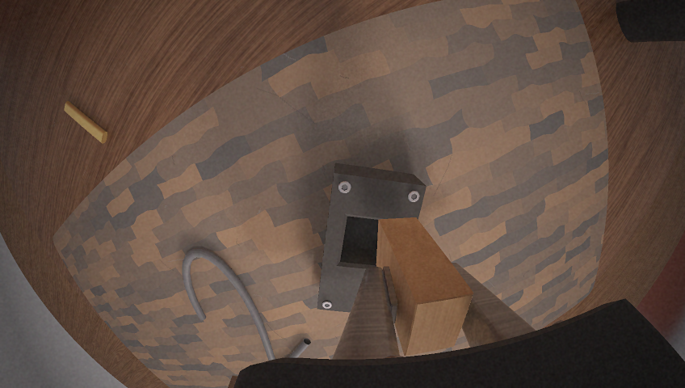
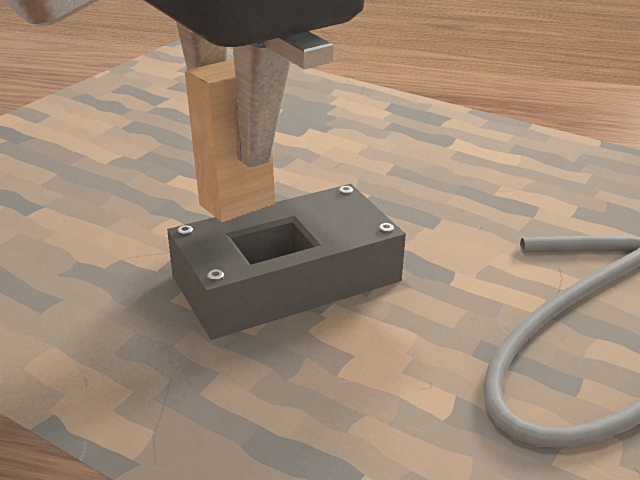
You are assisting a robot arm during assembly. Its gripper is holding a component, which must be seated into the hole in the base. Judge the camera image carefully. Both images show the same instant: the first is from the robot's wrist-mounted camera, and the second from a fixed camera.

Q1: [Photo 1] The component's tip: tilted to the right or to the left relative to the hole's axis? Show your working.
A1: Tip at (395, 241)
50 mm back along its center line: (434, 321)
If it were straight, that would be at (426, 322)
The difference has a component of 8.7 px to the right
At about 3.4 px/mm, that's 8.7 / 3.4 = 2.6 mm
Its rear end leans asin(2.6 / 50) = 3° that way, so its tip points to the left
Final answer: left

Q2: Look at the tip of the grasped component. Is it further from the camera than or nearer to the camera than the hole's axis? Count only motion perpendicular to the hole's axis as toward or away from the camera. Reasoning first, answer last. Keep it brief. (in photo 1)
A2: Photo 1: tip at (395, 241), hole at (363, 243)
Photo 2: tip at (237, 204), hole at (272, 239)
Let g be the gap along the axis, d the offset away from photo 1's camera, and s the offset to the right in photo 1
s ≈ 14.9 mm
In photo 1 it looks 1.5 mm out along the axis: 0.5 g + 0.86 d - 0.1 s = 1.5
In photo 2 it looks 13.4 mm out along the axis: 0.83 g + 0.41 d + 0.37 s = 13.4
Solving: g = 10.9 mm, d = -2.9 mm
Final answer: nearer

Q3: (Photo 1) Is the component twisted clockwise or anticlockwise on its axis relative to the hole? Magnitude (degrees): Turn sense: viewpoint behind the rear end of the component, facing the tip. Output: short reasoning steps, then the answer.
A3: Across its tip, its midline runs from (377, 242) to (413, 240)
Matched to the hole, that would run from (377, 240) to (412, 242)
So it's rolled about 9° anticlockwise
Final answer: anticlockwise, 9 degrees

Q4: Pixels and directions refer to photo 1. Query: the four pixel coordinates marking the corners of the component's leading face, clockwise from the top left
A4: (378, 219), (415, 217), (410, 261), (376, 264)

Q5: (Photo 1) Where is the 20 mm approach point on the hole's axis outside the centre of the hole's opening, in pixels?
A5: (367, 266)

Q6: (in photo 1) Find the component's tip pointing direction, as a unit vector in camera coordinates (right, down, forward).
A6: [-0.06, -0.32, 0.95]

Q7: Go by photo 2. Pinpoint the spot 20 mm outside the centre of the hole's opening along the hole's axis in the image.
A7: (271, 193)

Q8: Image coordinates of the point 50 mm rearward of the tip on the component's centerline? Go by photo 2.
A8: (226, 78)

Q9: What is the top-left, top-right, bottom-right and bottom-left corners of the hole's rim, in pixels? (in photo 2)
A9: (230, 234), (292, 218), (315, 244), (250, 261)

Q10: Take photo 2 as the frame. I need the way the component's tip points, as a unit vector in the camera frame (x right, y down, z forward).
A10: [0.02, 0.86, 0.52]

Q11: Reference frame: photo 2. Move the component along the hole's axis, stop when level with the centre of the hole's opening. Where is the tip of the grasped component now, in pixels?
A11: (238, 229)

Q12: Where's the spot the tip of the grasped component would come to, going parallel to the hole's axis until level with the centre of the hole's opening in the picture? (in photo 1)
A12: (391, 230)
